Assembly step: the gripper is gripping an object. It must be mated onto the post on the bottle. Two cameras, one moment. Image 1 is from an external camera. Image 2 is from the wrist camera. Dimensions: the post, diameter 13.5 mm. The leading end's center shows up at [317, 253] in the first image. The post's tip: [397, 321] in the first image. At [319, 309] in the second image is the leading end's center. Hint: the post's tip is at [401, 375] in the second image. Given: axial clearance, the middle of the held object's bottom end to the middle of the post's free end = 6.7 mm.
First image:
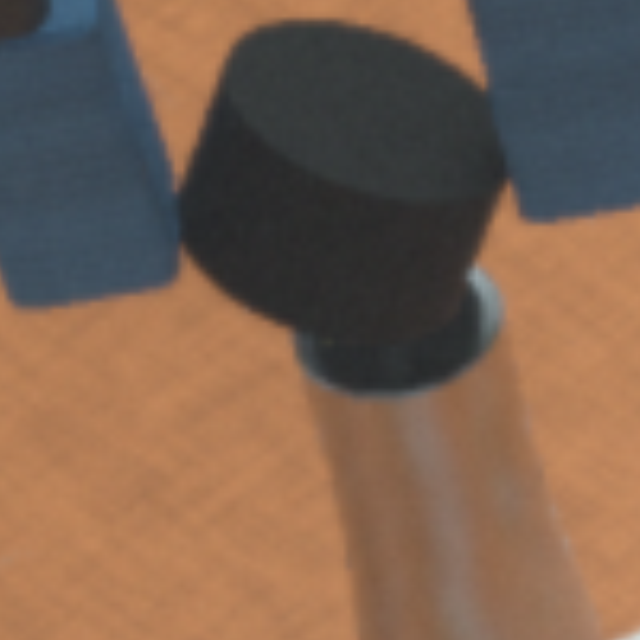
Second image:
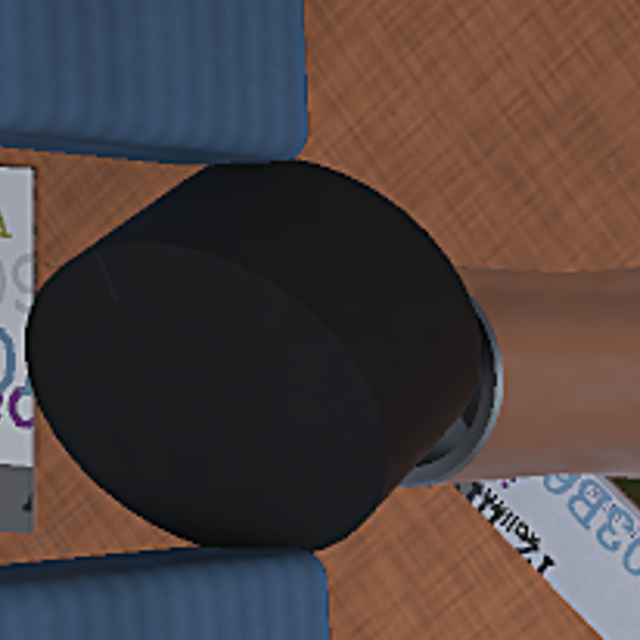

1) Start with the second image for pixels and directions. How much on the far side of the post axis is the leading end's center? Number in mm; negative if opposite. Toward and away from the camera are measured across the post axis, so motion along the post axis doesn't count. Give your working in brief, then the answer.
The second image: leading end at [319, 309], post at [401, 375]
The first image: leading end at [317, 253], post at [397, 321]
Let g be the gap along the axis, d the offset away from the second image's camera, and s the offset downward in the second image
s ≈ -3.8 mm
In the second image it looks 4.0 mm out along the axis: 0.62 g + 0.79 d + 0.02 s = 4.0
In the first image it looks 5.3 mm out along the axis: 0.73 g - 0.68 d - 0.08 s = 5.3
Solving: g = 6.7 mm, d = -0.1 mm
Answer: -0.1

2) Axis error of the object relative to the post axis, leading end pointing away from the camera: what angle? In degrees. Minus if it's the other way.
8

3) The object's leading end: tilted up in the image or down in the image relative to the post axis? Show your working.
Leading end at [319, 309]
10 mm back along its center line: [221, 396]
If it were straight, that would be at [179, 304]
The difference has a component of 91.7 px down in the image
At about 19.41 px/mm, that's 91.7 / 19.41 = 4.7 mm
Its tail end leans asin(4.7 / 10) = 28° that way, so its leading end points up in the image
Answer: up

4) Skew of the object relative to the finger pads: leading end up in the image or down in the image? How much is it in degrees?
up, 28°

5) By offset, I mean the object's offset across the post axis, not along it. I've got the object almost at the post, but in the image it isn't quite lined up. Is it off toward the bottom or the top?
top

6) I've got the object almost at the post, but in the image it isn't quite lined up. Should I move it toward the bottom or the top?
bottom

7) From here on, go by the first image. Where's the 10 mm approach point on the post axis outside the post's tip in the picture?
[367, 206]

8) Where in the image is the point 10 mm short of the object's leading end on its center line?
[365, 125]

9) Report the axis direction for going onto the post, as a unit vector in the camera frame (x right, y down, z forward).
[0.10, 0.70, 0.71]

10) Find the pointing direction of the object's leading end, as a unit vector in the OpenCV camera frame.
[-0.36, 0.77, 0.52]

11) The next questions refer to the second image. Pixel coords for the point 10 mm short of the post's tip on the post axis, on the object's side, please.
[277, 377]

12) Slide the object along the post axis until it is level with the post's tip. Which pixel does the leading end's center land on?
[400, 311]

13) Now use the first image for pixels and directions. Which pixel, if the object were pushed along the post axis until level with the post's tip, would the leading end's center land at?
[337, 330]
